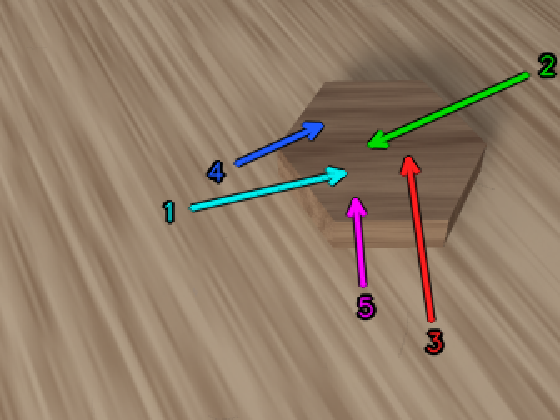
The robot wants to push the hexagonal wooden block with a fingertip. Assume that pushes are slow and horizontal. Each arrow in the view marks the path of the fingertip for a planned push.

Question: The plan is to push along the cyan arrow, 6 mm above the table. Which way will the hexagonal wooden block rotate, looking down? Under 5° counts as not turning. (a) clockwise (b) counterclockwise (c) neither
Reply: c
